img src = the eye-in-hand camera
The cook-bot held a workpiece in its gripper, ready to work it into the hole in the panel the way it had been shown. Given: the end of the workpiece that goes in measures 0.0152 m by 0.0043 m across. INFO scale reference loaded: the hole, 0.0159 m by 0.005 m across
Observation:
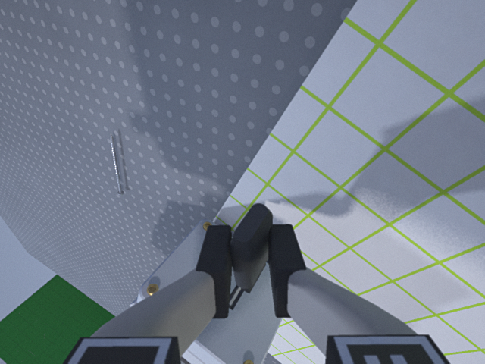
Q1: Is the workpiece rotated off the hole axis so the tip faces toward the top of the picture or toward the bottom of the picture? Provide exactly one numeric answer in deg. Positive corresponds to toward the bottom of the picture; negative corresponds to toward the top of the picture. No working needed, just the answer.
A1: 1
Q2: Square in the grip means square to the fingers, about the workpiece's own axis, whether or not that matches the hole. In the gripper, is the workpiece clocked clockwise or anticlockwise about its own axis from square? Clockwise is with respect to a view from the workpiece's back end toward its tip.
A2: clockwise
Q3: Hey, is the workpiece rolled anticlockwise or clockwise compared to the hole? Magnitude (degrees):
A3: 0°
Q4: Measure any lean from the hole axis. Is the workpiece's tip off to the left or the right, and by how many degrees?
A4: The right, 22°
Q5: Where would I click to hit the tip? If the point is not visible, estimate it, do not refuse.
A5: [253, 276]
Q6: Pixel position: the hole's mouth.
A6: [236, 293]
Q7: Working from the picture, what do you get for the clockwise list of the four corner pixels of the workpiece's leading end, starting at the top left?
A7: [258, 260], [266, 264], [249, 294], [240, 289]
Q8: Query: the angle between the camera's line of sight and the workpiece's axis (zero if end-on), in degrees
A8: 21
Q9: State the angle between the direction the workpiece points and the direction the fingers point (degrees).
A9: 58
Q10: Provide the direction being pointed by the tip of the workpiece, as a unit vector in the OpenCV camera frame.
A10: [0.05, 0.64, 0.77]
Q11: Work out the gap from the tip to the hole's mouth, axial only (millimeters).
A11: 23.8
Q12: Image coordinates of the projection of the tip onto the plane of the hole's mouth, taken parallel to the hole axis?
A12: [236, 293]
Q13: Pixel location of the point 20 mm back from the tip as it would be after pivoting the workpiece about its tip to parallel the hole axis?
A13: [272, 258]
